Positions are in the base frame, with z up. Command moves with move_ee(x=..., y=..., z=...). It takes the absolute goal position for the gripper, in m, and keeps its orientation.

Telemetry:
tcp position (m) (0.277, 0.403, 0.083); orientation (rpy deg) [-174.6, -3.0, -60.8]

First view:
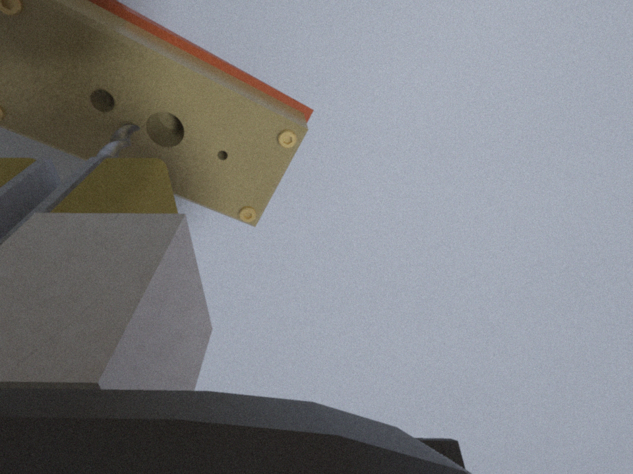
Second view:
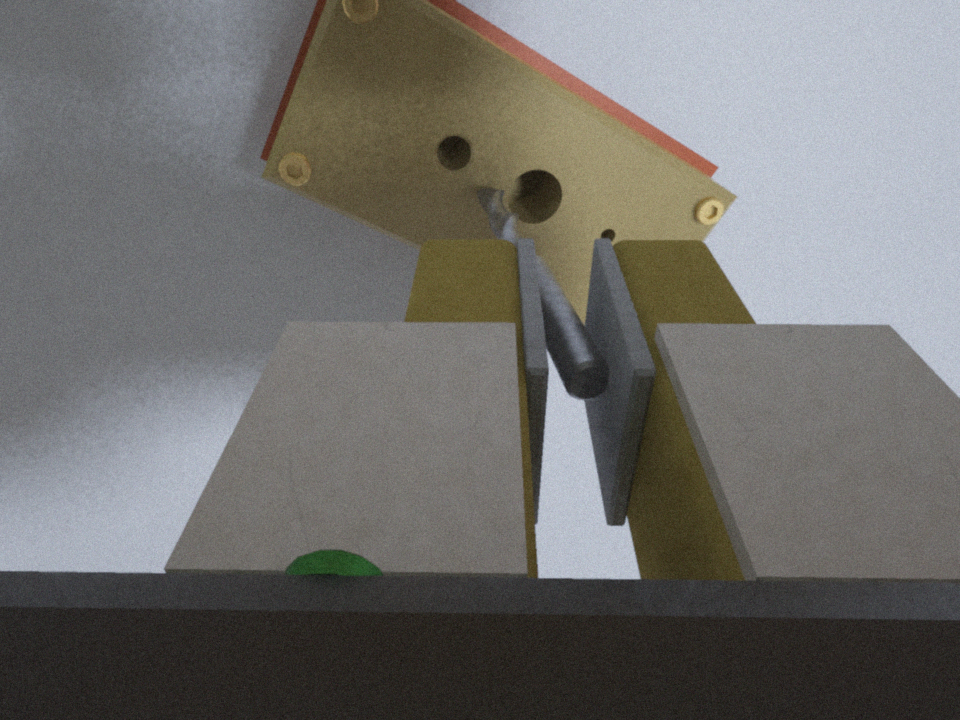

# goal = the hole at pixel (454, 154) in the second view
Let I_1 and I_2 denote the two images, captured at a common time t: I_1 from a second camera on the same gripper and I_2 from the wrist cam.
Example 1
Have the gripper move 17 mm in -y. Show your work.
Now at (0.277, 0.403, 0.083)
Move by (0.000, -0.017, 0.000)
x: 0.277 + 0.000 = 0.277
y: 0.403 - 0.017 = 0.386
z: 0.083 + 0.000 = 0.083
=> move_ee(x=0.277, y=0.386, z=0.083)
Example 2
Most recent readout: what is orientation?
[-174.6, -3.0, -60.8]
